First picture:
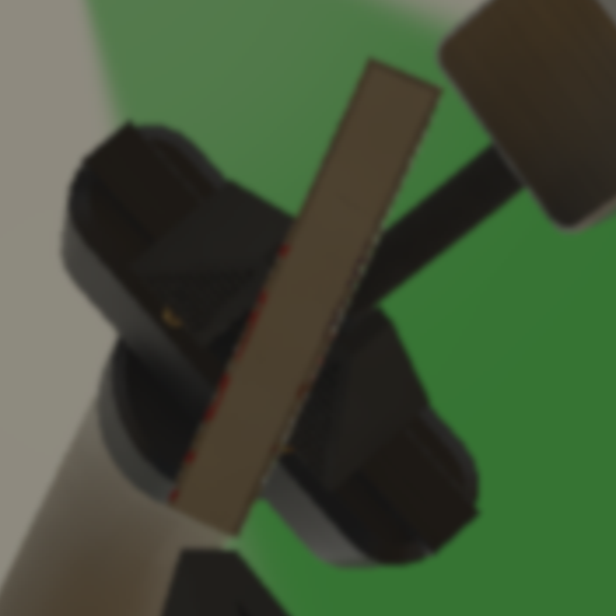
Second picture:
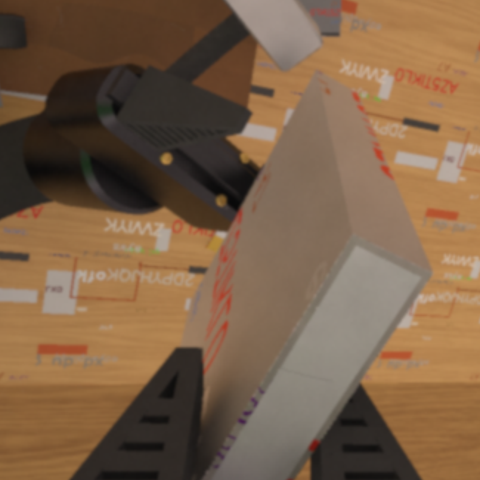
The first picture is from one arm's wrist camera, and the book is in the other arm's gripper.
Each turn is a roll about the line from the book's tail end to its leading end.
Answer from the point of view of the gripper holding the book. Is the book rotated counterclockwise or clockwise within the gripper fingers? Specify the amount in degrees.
Clockwise, 24°
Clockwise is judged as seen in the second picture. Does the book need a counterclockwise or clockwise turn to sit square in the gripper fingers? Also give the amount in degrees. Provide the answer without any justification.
Counterclockwise, 24°
